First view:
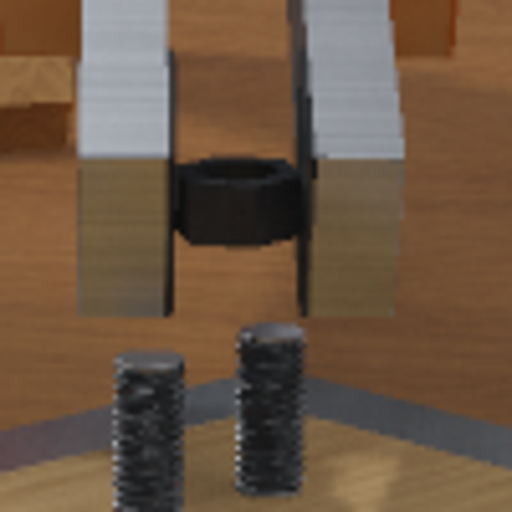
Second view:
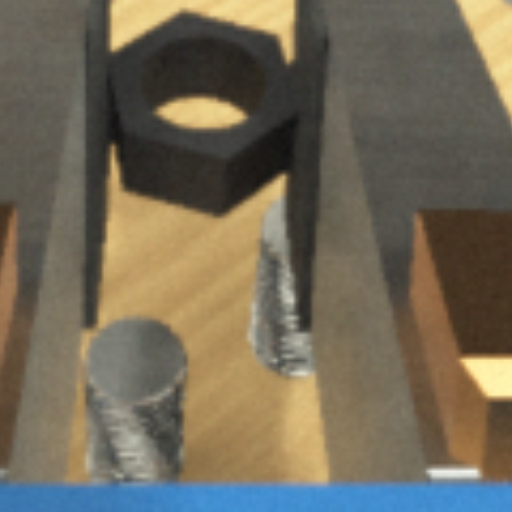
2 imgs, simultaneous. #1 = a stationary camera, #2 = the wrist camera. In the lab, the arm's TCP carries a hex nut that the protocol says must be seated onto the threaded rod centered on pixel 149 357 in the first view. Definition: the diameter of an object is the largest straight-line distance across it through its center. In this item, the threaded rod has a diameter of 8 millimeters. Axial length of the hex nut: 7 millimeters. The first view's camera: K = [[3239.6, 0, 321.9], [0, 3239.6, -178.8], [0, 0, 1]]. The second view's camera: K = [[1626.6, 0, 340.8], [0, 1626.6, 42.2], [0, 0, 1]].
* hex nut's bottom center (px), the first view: (237, 232)
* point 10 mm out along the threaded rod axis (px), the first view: (151, 265)
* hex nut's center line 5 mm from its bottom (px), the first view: (237, 187)
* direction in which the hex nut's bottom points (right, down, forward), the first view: [-0.01, 0.99, 0.13]
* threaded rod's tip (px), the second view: (308, 225)
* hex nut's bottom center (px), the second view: (199, 143)
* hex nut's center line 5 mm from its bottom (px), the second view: (202, 98)
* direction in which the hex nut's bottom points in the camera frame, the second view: [-0.11, 0.70, 0.71]
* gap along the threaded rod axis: 13 mm
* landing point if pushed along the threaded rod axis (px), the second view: (194, 244)
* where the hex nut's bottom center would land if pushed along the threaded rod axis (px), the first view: (235, 353)
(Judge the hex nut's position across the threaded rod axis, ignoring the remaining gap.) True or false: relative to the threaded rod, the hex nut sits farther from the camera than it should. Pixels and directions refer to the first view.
True
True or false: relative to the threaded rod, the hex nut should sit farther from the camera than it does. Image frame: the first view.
False
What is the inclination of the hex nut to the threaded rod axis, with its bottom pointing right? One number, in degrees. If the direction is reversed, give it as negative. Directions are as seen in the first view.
1
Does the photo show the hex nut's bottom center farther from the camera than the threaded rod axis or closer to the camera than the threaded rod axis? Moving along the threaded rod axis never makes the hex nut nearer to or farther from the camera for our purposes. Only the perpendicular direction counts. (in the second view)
closer
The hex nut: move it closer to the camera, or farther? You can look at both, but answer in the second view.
Farther
